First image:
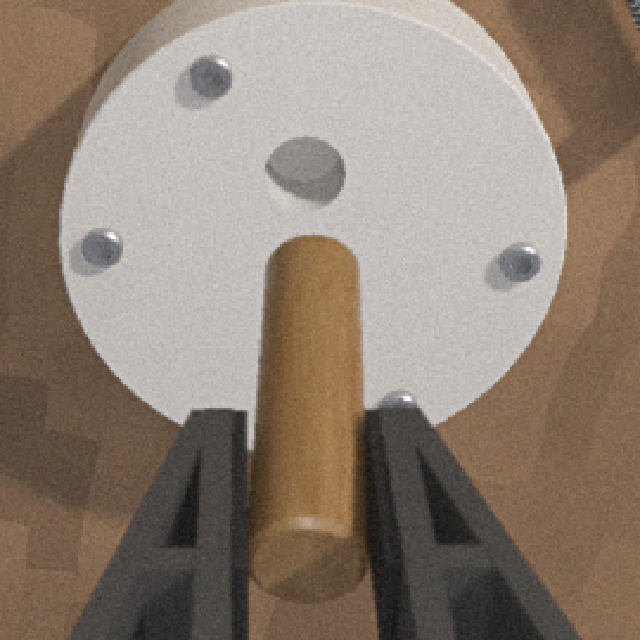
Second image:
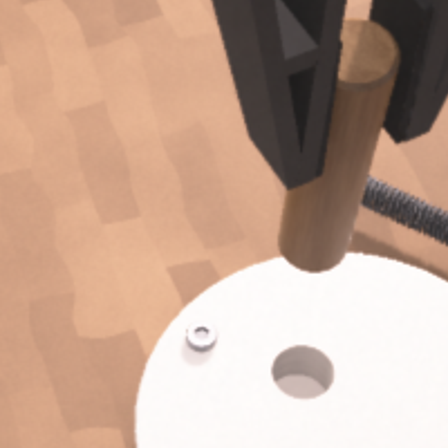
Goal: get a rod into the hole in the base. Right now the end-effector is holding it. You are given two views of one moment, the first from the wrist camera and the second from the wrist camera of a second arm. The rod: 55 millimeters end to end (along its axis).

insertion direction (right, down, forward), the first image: [0.00, -0.54, 0.84]
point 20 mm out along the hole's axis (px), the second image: (312, 319)
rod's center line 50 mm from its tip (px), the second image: (351, 72)
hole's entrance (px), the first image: (304, 174)
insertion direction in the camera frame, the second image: [-0.03, 0.46, 0.89]
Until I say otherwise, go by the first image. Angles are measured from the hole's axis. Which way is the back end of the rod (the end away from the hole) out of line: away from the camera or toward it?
Away from the camera
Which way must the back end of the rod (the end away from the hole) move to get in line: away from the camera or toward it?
Toward it
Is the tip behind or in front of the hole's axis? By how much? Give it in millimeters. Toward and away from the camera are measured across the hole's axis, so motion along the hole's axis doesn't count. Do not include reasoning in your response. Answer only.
in front, 3.7 mm
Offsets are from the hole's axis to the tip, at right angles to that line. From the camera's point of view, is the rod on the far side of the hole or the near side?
The near side
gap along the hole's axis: 39.9 mm
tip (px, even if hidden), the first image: (312, 271)
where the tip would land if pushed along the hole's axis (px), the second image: (293, 358)
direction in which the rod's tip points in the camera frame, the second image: [-0.04, 0.36, 0.93]
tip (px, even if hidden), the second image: (312, 244)
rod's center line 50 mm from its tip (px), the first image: (307, 532)
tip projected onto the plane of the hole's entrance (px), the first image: (304, 153)
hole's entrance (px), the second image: (303, 372)
